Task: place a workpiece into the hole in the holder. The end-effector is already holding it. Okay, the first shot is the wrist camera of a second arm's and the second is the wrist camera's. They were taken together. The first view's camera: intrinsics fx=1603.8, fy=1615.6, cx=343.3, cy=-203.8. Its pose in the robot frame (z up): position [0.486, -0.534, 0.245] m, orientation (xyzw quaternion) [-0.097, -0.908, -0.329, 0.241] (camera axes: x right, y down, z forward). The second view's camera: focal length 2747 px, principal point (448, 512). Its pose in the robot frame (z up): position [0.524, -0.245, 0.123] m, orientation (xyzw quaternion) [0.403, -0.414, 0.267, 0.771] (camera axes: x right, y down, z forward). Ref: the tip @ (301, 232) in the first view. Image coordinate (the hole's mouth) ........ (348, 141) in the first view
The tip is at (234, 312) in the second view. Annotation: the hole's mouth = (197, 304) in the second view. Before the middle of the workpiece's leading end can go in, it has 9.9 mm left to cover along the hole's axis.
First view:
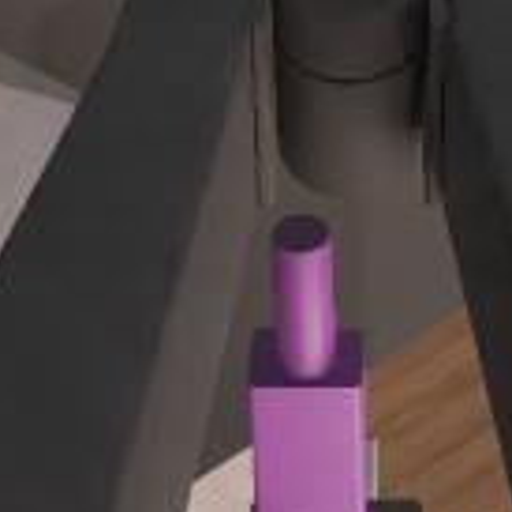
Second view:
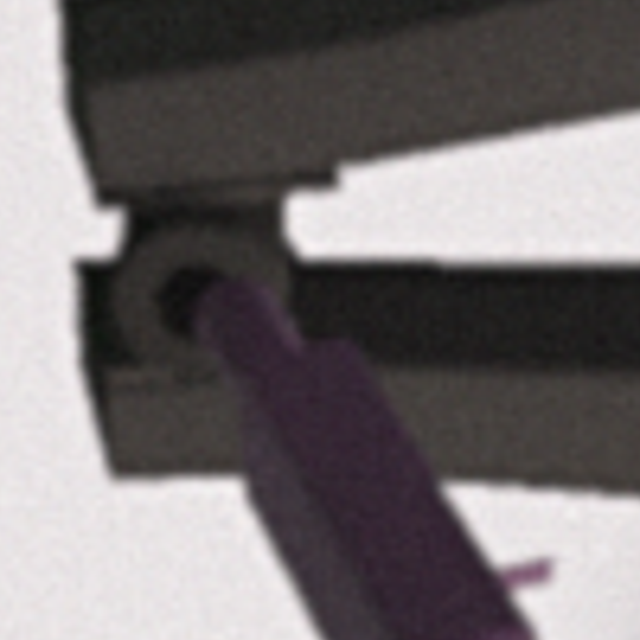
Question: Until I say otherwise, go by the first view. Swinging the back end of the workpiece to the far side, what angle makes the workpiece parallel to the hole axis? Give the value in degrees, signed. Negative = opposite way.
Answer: 16
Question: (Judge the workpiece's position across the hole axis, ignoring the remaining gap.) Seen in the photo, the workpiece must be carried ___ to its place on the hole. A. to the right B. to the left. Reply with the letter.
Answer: A
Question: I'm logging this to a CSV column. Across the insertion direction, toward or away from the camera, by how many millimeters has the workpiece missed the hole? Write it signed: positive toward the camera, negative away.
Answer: 3
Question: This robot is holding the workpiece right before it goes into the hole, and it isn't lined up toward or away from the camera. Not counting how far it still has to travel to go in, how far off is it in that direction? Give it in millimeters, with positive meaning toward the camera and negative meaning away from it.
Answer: +3 mm
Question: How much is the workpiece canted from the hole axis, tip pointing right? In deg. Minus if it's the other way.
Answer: -1
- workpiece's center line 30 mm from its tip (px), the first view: (310, 470)
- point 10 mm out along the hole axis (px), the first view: (348, 206)
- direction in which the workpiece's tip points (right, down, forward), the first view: [-0.02, -0.90, -0.43]
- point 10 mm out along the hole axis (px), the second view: (193, 370)
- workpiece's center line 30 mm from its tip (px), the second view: (369, 544)
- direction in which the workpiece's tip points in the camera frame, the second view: [-0.33, -0.51, 0.80]
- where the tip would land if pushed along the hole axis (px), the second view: (237, 248)
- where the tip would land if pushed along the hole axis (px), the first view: (299, 168)
